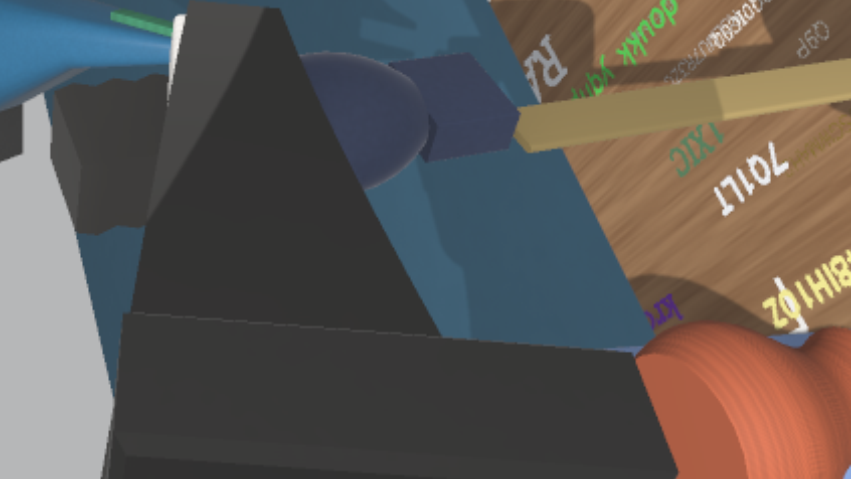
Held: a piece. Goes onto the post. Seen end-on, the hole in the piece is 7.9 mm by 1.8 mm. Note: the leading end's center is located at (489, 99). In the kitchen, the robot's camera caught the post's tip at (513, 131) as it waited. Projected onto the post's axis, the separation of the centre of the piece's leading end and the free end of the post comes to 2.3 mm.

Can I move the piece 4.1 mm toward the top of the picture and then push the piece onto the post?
Not yet. That move goes the wrong way. Twist the piece 2° anticlockwise, as seen from its tail end. Move the piece 4.1 mm toward the bottom of the picture. Then push it straight on.

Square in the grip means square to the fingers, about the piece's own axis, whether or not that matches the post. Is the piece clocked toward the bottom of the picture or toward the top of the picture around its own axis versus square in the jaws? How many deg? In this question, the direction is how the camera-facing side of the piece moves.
down, 2°

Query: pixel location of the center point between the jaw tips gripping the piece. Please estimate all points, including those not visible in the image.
(219, 100)

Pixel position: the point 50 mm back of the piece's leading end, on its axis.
(74, 159)

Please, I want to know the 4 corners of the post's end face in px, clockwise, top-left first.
(498, 108), (531, 146), (528, 154), (496, 116)

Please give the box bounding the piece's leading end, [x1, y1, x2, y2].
[458, 50, 523, 150]

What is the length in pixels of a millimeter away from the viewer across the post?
4.9

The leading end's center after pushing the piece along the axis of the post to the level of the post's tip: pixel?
(506, 97)

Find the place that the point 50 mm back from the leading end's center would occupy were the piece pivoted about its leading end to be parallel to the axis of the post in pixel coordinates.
(74, 159)
